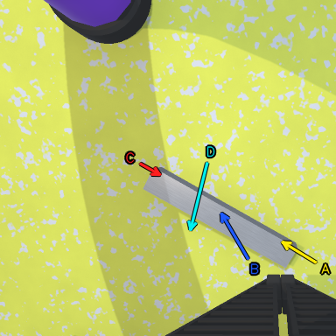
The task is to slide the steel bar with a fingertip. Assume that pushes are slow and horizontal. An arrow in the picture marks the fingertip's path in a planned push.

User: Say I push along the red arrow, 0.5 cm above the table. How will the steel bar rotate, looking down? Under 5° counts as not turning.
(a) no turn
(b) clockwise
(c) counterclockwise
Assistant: a
